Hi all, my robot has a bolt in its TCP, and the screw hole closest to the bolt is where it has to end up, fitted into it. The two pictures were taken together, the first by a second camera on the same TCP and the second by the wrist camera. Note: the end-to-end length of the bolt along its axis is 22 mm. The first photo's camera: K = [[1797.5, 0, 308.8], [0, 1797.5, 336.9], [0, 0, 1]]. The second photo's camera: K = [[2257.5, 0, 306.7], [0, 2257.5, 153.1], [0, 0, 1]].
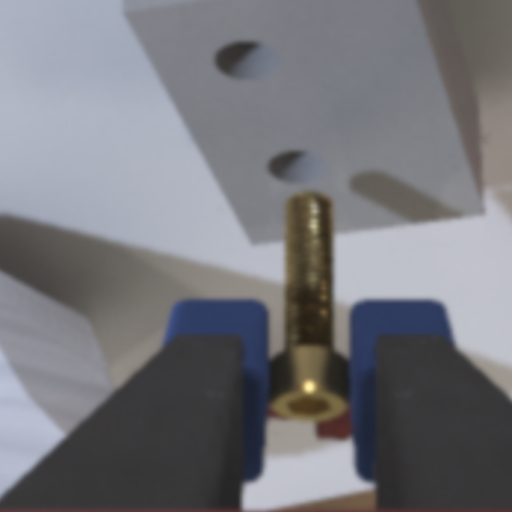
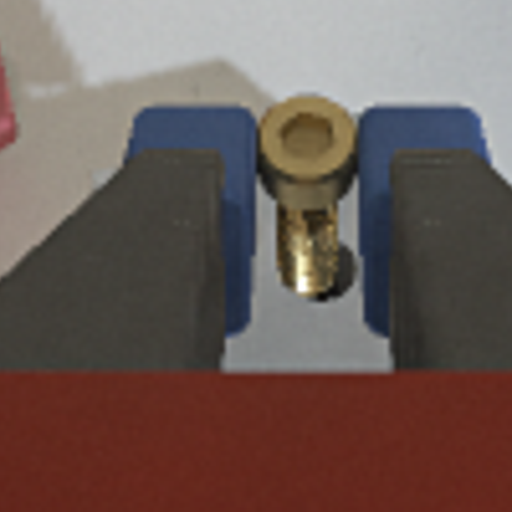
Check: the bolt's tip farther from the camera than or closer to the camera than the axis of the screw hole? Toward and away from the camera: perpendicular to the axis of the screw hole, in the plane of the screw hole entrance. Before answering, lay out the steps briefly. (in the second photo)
The second photo: tip at (307, 269), screw hole at (321, 268)
The first photo: tip at (309, 203), screw hole at (297, 167)
Let g be the gap along the axis, d the offset away from the second photo's camera, and s the offset to the right in the second photo
s ≈ -1.2 mm
In the second photo it looks -0.1 mm out along the axis: 0.43 g + 0.9 d + 0.01 s = -0.1
In the first photo it looks 3.5 mm out along the axis: 0.84 g + 0.55 d = 3.5
Solving: g = 6.2 mm, d = -3.0 mm
=> Closer

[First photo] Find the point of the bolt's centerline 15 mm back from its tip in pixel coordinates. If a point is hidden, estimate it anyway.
(309, 336)

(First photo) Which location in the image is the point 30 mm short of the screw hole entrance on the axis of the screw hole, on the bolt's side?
(296, 433)

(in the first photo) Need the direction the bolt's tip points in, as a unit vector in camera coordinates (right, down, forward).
[0.00, -0.89, 0.46]

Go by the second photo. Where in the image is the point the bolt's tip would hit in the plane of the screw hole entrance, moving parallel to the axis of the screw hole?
(307, 301)

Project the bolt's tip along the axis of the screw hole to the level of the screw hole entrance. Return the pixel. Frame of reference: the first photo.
(309, 150)

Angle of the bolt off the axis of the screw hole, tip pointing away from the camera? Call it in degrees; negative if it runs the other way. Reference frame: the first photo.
0

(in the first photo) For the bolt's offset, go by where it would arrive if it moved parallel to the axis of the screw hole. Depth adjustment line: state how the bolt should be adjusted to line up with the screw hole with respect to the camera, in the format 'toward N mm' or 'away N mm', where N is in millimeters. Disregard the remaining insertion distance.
away 3.1 mm

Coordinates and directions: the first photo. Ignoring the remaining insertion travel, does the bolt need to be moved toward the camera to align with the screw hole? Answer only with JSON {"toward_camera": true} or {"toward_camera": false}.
{"toward_camera": false}
